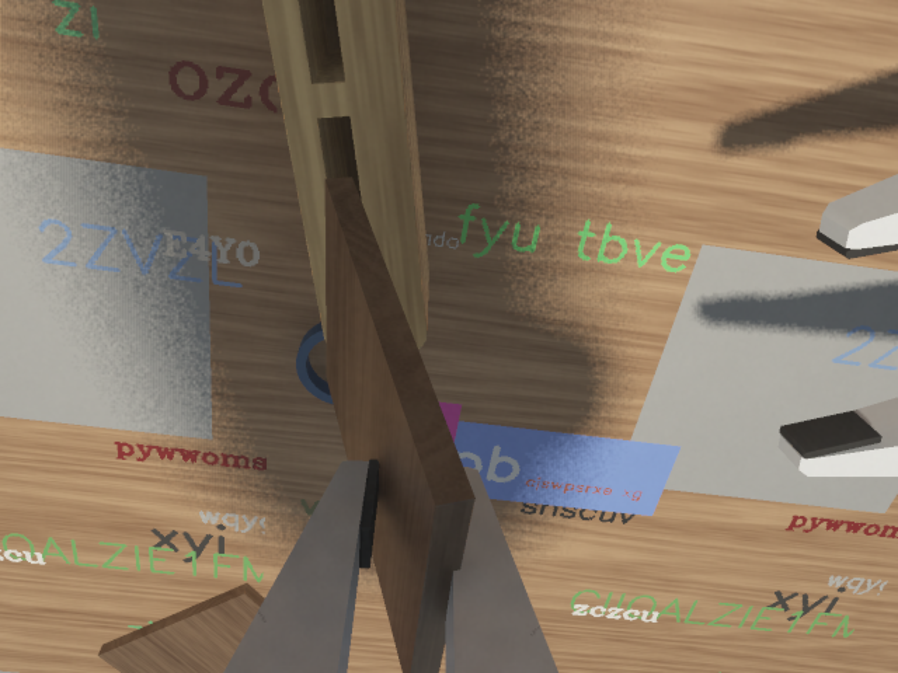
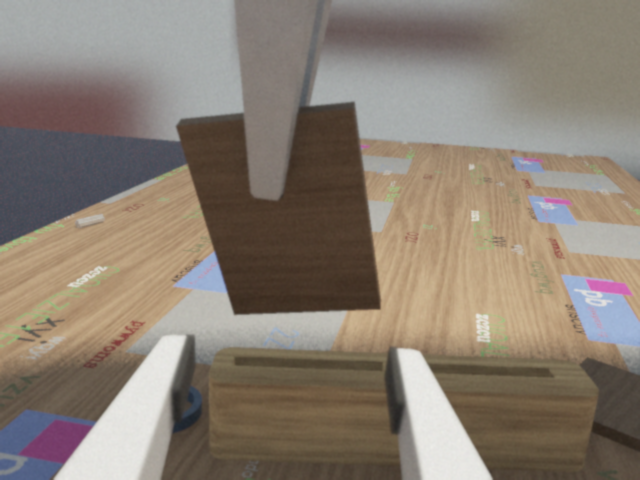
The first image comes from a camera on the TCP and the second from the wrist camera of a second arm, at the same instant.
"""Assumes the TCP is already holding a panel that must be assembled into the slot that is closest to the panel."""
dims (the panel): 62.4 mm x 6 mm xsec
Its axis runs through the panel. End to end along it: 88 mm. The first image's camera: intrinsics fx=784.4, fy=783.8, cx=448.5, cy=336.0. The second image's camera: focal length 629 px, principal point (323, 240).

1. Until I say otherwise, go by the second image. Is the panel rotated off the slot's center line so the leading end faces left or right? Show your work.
Leading end at (306, 308)
50 mm back along its center line: (284, 207)
If it were straight, that would be at (311, 192)
The difference has a component of 25.7 px left
At about 2.6 px/mm, that's 25.7 / 2.6 = 9.9 mm
Its back end leans asin(9.9 / 50) = 11° that way, so its leading end points right
Final answer: right
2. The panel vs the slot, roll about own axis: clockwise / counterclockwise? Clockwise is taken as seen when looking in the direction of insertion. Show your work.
Across its leading end, its midline runs from (235, 310) to (381, 305)
Matched to the slot, that would run from (233, 317) to (380, 298)
So it's rolled about 8° clockwise
Final answer: clockwise
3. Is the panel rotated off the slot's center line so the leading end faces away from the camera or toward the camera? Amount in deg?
away, 16°
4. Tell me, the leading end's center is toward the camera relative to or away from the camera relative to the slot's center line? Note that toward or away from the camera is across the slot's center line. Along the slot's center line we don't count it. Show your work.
The second image: leading end at (306, 308), slot at (308, 363)
The first image: leading end at (337, 287), slot at (350, 234)
Let g be the gap along the axis, d the offset away from the second image's camera, and s the offset to the right in the second image
s ≈ -1.8 mm
In the second image it looks 22.7 mm out along the axis: 0.87 g + 0.49 d = 22.7
In the first image it looks -0.3 mm across the axis (right is positive): -0.95 d - 0.33 s = -0.3
Solving: g = 25.6 mm, d = 0.9 mm
Final answer: away
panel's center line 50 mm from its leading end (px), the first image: (384, 441)
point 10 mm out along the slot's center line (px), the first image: (347, 251)
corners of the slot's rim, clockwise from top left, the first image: (317, 118), (349, 116), (379, 332), (351, 334)
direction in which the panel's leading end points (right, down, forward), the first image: [-0.29, -0.67, 0.68]
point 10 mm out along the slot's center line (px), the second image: (309, 342)
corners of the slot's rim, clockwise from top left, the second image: (234, 355), (382, 361), (384, 371), (232, 365)
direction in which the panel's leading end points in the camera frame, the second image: [0.15, 0.82, 0.56]
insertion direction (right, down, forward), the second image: [-0.05, 0.95, 0.31]
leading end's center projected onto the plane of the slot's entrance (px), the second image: (304, 362)
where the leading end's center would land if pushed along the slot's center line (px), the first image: (348, 240)
